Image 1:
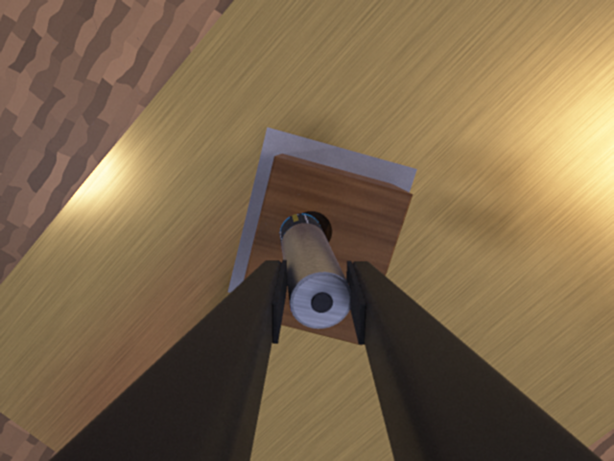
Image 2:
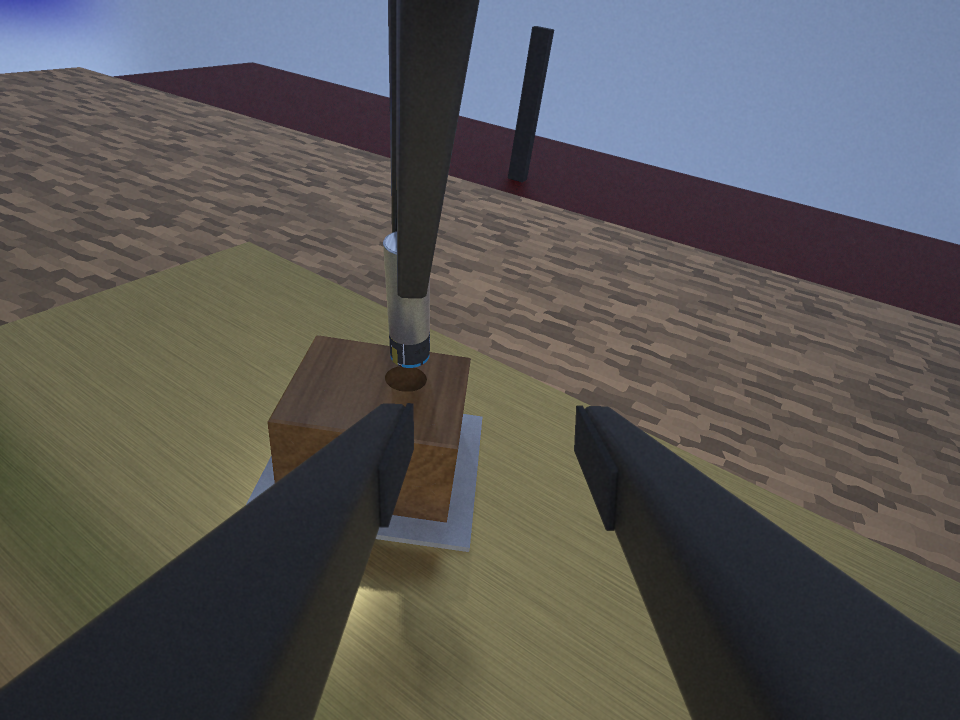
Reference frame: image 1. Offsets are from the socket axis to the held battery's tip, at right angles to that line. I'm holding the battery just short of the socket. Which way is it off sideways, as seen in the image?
Left.
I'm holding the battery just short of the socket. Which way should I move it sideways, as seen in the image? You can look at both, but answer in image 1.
Right.
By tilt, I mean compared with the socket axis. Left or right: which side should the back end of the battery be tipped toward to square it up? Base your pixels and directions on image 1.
Left
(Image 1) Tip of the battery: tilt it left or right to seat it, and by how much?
Right by 7°
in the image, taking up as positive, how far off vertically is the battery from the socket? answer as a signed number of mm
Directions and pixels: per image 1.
+2.0 mm
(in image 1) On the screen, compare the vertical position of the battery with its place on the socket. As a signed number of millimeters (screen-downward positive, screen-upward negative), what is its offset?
-2.0 mm
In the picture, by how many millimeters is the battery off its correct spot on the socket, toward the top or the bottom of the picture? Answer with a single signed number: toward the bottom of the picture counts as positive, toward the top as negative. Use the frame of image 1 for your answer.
-2.0 mm
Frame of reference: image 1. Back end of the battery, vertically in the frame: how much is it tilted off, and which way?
5°, down
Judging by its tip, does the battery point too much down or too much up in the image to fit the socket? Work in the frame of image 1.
up
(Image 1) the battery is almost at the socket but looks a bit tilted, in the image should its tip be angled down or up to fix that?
its tip should be angled down.
